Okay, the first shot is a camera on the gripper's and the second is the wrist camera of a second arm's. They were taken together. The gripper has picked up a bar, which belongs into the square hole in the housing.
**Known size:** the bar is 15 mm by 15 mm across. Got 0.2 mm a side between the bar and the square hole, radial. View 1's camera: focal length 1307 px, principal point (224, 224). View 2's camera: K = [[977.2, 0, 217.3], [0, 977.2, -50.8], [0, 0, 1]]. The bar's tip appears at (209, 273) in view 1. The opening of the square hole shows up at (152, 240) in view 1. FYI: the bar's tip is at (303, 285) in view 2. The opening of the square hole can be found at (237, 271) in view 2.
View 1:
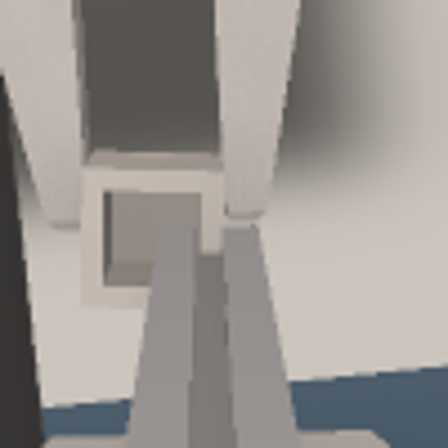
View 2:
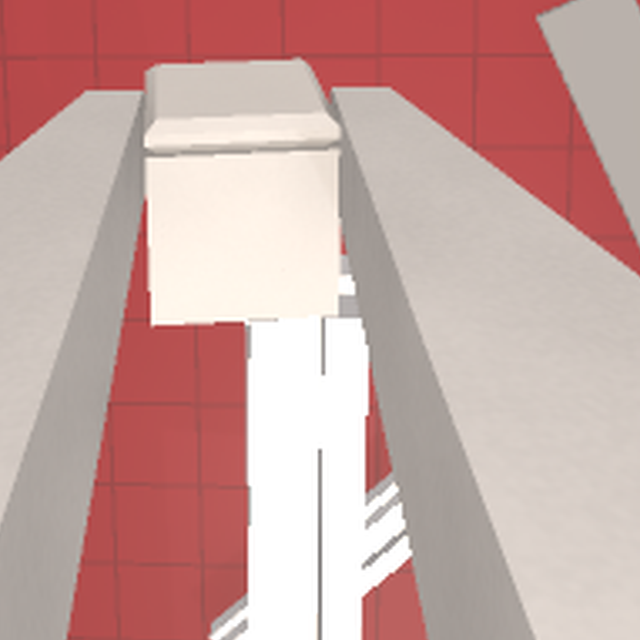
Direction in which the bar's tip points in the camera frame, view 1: [-0.01, -0.21, 0.98]

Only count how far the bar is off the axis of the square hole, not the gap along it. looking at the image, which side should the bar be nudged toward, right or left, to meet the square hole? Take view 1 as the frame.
left
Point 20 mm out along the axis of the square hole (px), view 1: (146, 265)
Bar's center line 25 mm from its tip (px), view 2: (302, 443)

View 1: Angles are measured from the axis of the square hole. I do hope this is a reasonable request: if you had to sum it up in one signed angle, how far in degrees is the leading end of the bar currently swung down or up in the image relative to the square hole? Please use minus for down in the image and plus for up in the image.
+2°

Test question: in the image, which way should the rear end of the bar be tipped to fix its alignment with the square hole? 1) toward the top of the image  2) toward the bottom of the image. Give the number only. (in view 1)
1
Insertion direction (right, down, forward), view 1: [-0.02, -0.17, 0.99]
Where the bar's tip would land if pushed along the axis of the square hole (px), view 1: (209, 266)
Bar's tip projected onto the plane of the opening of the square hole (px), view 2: (303, 251)
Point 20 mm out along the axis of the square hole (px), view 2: (239, 408)
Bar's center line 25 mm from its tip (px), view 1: (210, 319)

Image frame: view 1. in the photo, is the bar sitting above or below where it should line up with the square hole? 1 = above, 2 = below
2

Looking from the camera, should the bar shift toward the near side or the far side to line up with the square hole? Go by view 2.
Near side

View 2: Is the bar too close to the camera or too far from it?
Too far
